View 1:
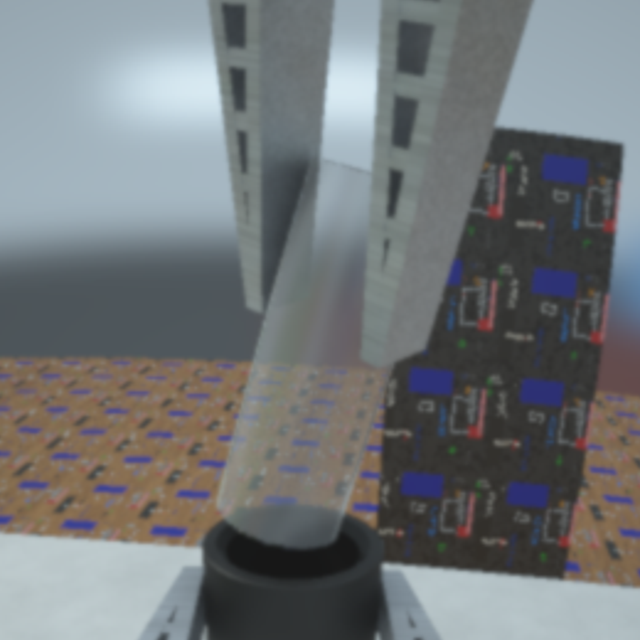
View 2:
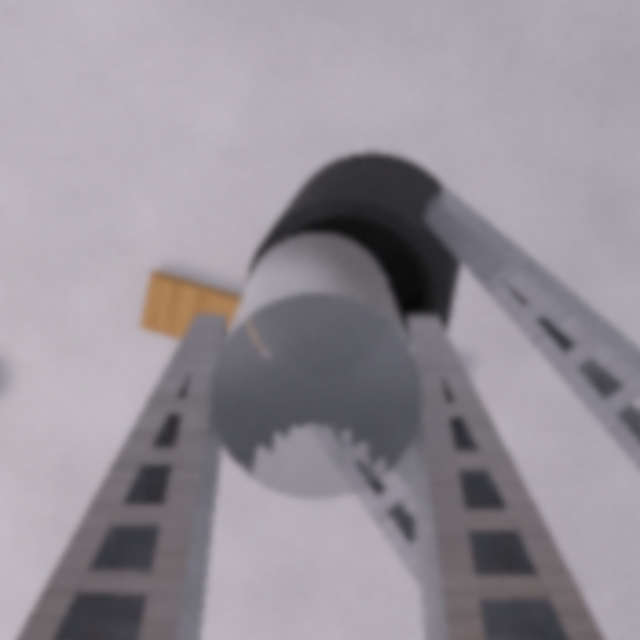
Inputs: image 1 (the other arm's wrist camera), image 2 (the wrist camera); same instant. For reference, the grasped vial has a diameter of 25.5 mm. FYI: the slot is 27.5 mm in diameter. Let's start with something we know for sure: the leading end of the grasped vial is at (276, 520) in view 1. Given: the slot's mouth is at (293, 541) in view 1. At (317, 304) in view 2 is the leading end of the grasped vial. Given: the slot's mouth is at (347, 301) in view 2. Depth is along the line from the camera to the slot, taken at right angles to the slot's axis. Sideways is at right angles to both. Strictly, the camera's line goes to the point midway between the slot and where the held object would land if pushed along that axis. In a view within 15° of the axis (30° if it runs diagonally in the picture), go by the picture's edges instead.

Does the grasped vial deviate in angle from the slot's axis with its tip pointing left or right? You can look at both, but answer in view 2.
left
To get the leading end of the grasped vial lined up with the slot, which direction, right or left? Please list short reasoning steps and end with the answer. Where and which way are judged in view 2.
Tip at (317, 304), slot at (347, 301)
Gap along the axis ≈ 3.0 mm
Pushed straight in, it lands at (320, 299)
Its miss has a component of 25.6 px left
Scale that way ≈ 5.63 px/mm
Offset = 25.6 / 5.63 = 4.5 mm
Answer: right
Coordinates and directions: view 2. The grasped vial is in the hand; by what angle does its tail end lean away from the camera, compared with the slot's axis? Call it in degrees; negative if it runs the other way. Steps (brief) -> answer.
Tip at (317, 304)
50 mm back along its center line: (316, 362)
If it were straight, that would be at (256, 425)
The difference has a component of 77.8 px toward the camera
At about 6.51 px/mm, that's 77.8 / 6.51 = 12.0 mm
Its tail end leans asin(12.0 / 50) = 14° that way, so its tip points away from the camera
Answer: -14
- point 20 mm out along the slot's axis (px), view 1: (295, 448)
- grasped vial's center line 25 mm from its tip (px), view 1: (309, 407)
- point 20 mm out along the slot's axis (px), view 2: (329, 341)
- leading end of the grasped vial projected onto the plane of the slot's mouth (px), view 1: (276, 533)
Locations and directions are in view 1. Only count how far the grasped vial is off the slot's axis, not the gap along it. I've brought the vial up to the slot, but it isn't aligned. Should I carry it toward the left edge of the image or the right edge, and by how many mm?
The right edge, 3.5 mm
